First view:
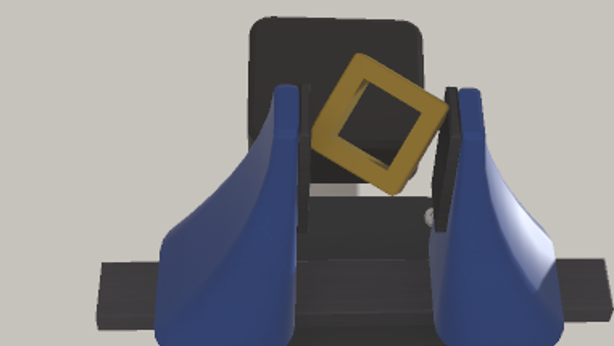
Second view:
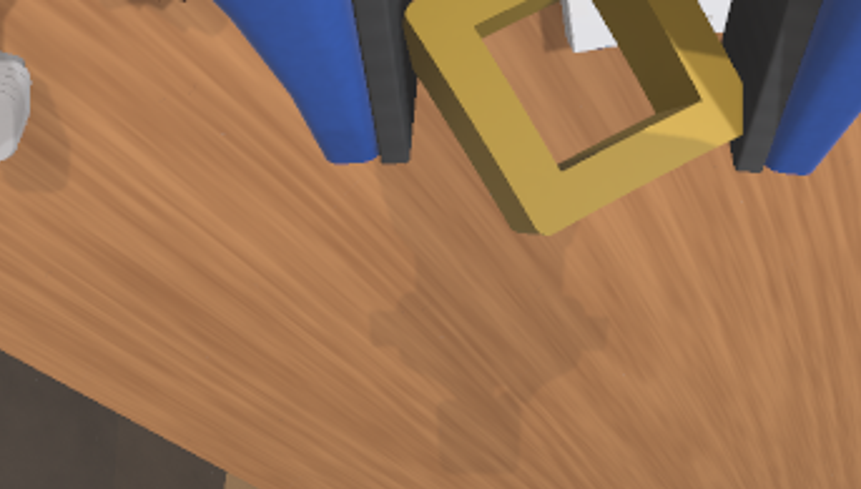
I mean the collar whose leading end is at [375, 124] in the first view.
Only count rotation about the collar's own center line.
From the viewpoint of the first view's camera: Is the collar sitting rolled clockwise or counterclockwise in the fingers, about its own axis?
clockwise

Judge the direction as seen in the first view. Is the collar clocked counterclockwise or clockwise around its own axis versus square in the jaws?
clockwise

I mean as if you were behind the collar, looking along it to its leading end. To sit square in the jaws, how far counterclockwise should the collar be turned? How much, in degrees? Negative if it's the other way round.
-30
